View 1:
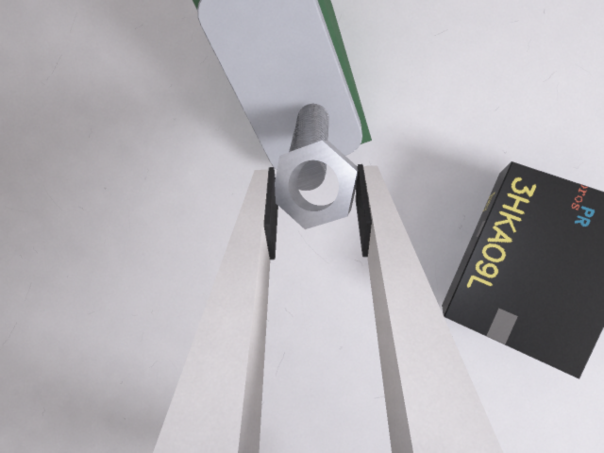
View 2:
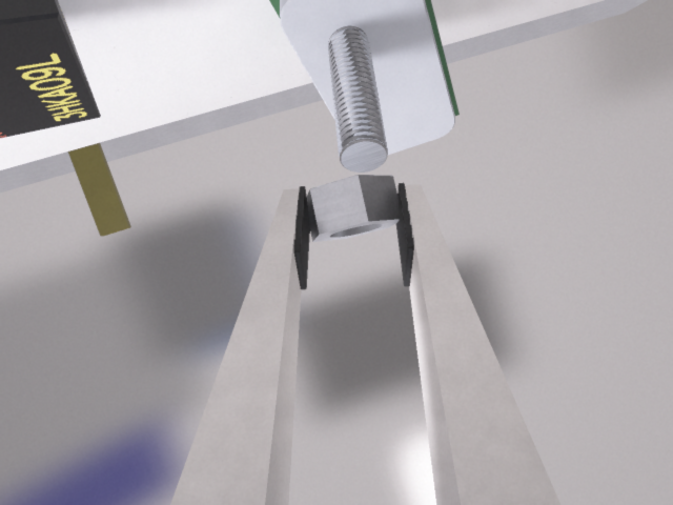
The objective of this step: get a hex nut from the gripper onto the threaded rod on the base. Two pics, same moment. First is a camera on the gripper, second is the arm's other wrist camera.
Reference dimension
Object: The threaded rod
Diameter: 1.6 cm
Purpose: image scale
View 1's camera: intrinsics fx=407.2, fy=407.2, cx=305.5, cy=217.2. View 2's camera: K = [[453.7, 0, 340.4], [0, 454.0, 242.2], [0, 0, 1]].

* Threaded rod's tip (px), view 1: (305, 174)
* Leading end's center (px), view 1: (320, 182)
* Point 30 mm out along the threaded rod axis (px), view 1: (298, 219)
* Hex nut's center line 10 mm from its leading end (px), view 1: (315, 184)
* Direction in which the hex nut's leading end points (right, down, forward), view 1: [0.20, -0.18, 0.96]
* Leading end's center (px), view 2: (347, 188)
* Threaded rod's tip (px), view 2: (363, 157)
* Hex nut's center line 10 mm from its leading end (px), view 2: (354, 219)
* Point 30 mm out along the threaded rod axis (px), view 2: (374, 238)
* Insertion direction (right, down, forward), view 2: [-0.08, -0.86, 0.51]
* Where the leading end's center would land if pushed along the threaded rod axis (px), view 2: (344, 163)
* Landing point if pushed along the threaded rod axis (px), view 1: (321, 169)
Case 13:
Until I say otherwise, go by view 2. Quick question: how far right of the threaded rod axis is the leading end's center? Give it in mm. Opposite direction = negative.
-6.3
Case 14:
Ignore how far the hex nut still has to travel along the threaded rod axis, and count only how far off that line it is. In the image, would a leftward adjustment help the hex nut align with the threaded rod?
No
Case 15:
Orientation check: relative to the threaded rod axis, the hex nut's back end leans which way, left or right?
Right
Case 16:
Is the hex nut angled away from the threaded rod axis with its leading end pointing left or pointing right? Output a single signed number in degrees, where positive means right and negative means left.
-5
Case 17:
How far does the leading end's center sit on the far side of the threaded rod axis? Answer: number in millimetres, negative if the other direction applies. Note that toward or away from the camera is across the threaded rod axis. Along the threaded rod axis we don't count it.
1.7
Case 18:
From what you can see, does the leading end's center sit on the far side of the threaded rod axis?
Yes
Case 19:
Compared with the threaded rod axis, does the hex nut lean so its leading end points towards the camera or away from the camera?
Towards
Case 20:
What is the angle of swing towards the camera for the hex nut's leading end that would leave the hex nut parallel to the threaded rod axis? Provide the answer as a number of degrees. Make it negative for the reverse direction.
-25
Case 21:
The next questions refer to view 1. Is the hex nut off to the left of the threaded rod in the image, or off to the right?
It's off to the right.
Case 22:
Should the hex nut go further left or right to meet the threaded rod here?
left
